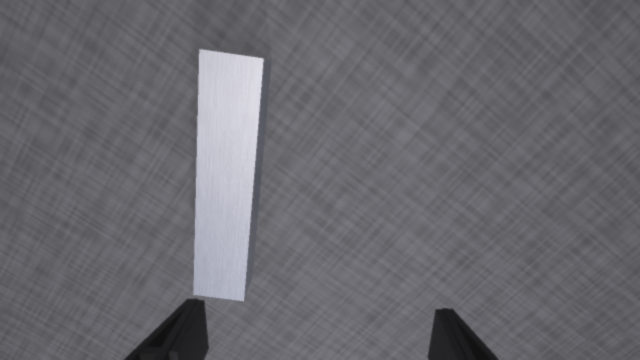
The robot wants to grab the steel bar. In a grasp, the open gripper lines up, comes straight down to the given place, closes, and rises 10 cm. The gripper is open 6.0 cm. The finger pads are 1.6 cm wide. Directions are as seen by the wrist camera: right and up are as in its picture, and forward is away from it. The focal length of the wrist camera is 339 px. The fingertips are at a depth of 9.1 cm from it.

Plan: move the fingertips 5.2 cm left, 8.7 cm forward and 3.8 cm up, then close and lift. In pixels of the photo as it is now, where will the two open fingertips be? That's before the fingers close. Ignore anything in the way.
(163, 180) and (277, 184)

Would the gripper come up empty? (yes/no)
no

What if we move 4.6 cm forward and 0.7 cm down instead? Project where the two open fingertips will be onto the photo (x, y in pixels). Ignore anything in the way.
(244, 292) and (393, 298)

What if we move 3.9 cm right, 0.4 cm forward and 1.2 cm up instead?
(352, 275) and (566, 283)

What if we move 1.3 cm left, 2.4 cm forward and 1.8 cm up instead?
(193, 242) and (369, 248)

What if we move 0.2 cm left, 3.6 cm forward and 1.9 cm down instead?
(232, 334) and (393, 340)
